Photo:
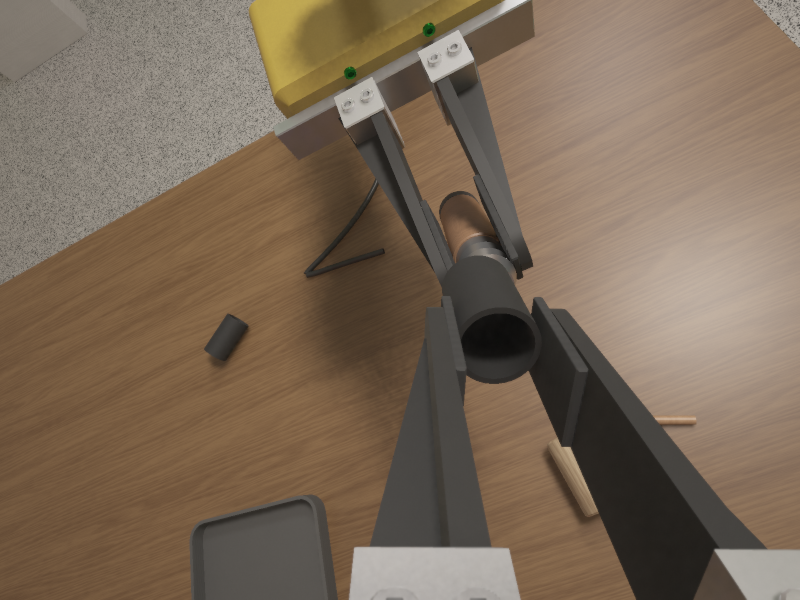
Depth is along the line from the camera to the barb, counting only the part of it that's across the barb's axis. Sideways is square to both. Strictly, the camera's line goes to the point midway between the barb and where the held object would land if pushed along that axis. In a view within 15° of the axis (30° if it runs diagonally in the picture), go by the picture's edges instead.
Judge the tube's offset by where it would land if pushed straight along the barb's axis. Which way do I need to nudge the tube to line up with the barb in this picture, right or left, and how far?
Right, 4.7 mm

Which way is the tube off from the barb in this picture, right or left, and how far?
Left, 4.7 mm

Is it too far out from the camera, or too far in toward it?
Too far in toward the camera, 3.1 mm.

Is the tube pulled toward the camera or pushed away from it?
pulled
